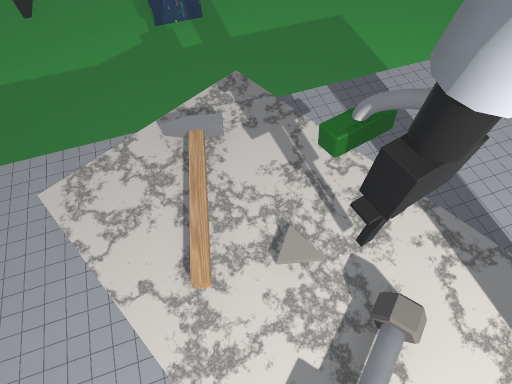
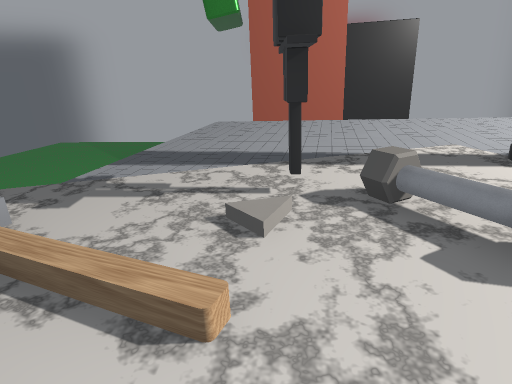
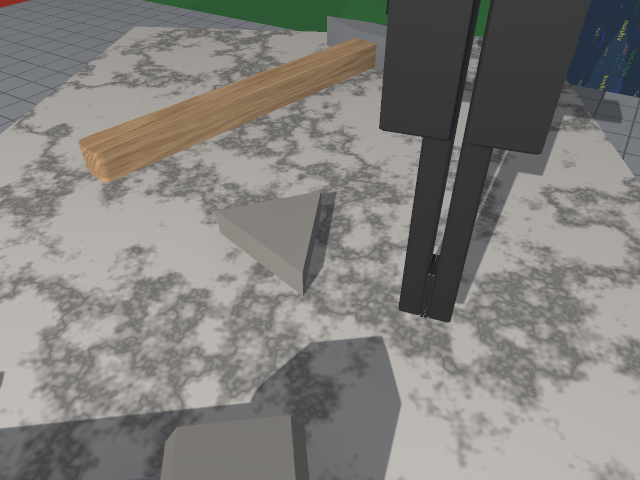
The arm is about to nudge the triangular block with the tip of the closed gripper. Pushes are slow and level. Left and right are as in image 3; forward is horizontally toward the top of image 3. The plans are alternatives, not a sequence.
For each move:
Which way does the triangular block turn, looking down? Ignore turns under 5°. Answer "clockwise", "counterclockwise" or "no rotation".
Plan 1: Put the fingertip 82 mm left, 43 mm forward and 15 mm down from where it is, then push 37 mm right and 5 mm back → counterclockwise
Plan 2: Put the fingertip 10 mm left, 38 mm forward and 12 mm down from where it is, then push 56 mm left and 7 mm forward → clockwise
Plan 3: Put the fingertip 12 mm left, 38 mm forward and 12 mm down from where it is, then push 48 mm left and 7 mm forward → clockwise
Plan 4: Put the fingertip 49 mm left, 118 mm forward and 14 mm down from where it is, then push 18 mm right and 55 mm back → clockwise
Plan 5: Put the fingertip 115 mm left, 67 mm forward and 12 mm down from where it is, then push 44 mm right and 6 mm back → clockwise
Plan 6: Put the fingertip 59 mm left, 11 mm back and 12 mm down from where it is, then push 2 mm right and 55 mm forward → counterclockwise
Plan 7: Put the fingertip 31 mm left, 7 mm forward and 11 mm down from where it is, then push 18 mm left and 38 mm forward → clockwise
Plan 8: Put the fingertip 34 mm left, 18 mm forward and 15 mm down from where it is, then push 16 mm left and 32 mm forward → clockwise
